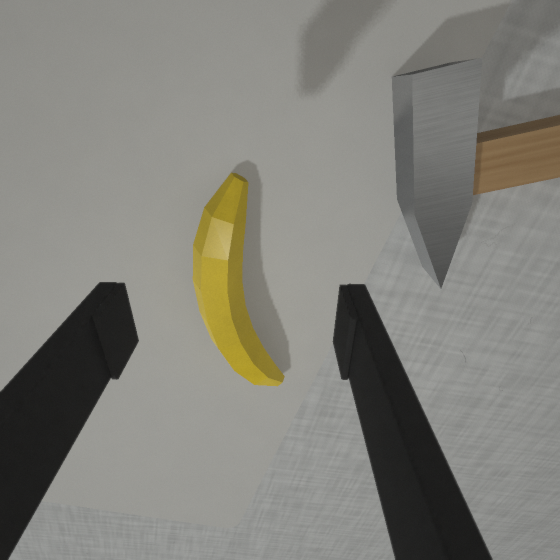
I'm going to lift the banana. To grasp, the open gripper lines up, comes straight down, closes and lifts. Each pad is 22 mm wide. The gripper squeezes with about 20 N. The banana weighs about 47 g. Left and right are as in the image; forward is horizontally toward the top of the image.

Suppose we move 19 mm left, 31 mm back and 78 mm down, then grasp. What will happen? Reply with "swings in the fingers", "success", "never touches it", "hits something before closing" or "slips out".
success

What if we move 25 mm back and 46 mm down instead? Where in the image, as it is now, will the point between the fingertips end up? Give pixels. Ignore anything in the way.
(248, 299)

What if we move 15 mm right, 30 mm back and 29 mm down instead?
(282, 332)

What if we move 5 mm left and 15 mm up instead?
(210, 345)

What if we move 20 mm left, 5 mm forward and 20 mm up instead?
(145, 343)
